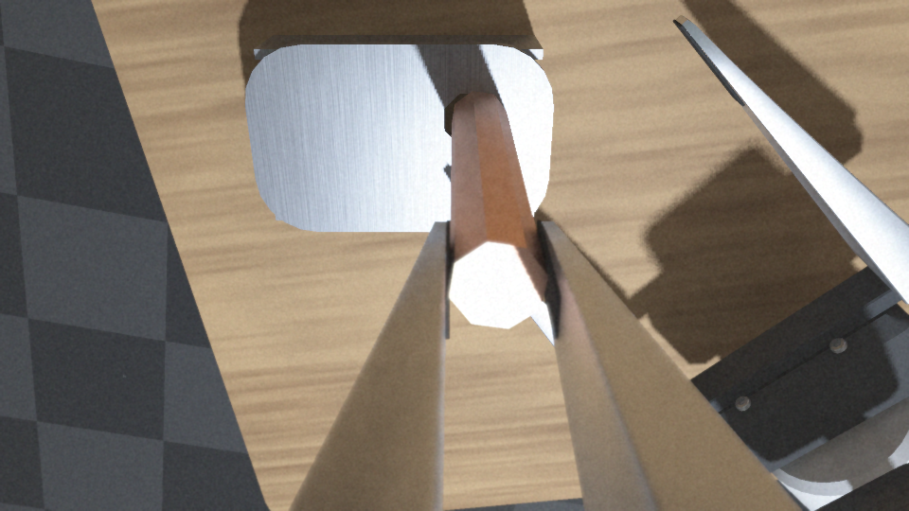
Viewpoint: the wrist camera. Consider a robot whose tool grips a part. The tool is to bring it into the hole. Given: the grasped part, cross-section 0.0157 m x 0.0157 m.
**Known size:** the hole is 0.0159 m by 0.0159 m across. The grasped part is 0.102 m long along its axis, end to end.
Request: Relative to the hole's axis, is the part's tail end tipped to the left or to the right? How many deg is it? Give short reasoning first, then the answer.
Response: Tip at [479, 118]
50 mm back along its center line: [485, 177]
If it were straight, that would be at [485, 177]
The difference has a component of 0.0 px to the left
At about 4.27 px/mm, that's 0.0 / 4.27 = 0.0 mm
Its tail end leans asin(0.0 / 50) = 0° that way
Answer: 0 degrees
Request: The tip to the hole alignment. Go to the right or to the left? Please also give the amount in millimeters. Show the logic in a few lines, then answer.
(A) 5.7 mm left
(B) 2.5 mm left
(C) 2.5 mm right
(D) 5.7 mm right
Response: Tip at [479, 118], hole at [470, 119]
Gap along the axis ≈ 0.1 mm
Pushed straight in, it lands at [479, 118]
Its miss has a component of 8.3 px to the right
Scale that way ≈ 3.34 px/mm
Offset = 8.3 / 3.34 = 2.5 mm
Answer: B
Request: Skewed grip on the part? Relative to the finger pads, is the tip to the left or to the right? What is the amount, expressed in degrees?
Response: 0 degrees
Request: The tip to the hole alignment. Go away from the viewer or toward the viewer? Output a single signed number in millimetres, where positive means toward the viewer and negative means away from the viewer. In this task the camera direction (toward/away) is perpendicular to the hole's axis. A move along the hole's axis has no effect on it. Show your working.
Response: Tip at [479, 118], hole at [470, 119]
Gap along the axis ≈ 0.1 mm
Pushed straight in, it lands at [479, 118]
Its miss has a component of 0.9 px toward the viewer
Scale that way ≈ 3.27 px/mm
Offset = 0.9 / 3.27 = 0.3 mm
Answer: -0.3
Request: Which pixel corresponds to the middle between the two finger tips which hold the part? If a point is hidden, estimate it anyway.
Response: [493, 238]
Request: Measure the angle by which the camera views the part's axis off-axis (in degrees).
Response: 16
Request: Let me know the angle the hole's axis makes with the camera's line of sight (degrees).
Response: 16
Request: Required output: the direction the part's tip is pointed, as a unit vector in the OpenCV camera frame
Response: [0.00, -0.45, 0.89]
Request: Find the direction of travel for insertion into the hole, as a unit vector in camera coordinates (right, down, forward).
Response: [0.00, -0.45, 0.89]
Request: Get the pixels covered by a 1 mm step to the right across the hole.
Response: 3.3
